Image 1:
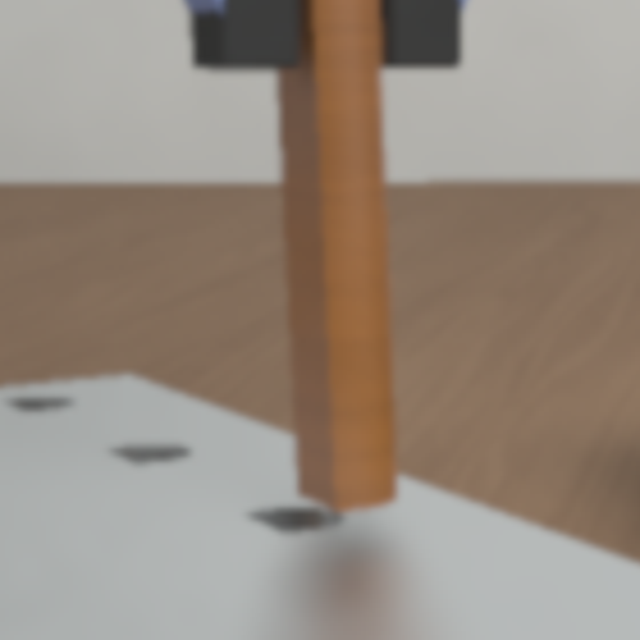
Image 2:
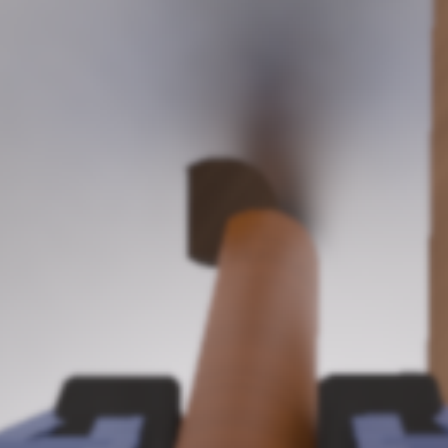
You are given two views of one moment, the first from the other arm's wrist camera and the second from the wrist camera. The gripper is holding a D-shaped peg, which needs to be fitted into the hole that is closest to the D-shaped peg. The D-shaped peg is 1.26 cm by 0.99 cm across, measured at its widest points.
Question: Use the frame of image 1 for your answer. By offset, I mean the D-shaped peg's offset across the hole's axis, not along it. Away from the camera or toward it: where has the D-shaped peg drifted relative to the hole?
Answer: Toward it

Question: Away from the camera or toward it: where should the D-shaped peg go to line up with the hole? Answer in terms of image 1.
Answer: Away from it

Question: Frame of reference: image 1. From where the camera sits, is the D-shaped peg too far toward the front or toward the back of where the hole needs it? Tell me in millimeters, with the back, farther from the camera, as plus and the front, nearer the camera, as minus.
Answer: -2.7 mm

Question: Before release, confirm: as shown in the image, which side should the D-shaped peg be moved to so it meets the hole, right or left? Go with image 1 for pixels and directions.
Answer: Left
